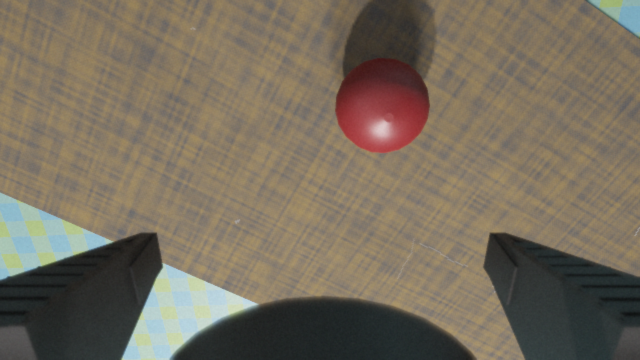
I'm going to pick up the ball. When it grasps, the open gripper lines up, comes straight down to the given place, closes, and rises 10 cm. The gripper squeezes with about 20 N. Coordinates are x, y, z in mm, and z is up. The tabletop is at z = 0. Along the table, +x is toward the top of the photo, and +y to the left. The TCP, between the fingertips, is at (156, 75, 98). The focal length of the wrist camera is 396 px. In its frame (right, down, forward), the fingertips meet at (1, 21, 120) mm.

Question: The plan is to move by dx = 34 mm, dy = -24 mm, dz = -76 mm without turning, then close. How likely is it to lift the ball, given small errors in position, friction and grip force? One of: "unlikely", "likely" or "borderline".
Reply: likely

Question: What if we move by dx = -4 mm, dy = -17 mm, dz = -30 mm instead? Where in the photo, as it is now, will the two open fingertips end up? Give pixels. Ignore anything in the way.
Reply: (237, 216) and (500, 216)

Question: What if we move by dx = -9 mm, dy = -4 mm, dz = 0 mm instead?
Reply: (178, 274) and (495, 275)

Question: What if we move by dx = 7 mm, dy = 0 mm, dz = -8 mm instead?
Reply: (166, 217) and (479, 217)

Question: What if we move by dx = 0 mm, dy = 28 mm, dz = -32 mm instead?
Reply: (119, 203) and (380, 203)

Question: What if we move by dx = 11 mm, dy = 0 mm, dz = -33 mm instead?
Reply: (189, 174) and (456, 174)

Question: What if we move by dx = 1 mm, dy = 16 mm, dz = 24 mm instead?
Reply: (57, 299) and (456, 299)

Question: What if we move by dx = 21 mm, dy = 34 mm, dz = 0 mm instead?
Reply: (28, 186) and (376, 186)
